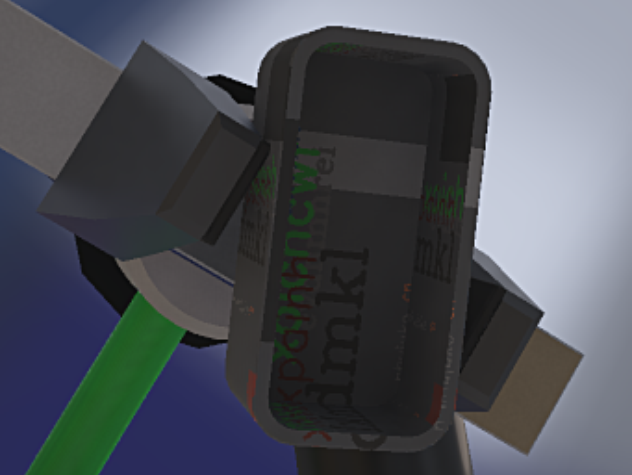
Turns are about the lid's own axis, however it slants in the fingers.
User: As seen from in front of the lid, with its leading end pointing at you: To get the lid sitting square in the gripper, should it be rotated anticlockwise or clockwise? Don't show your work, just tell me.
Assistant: Clockwise
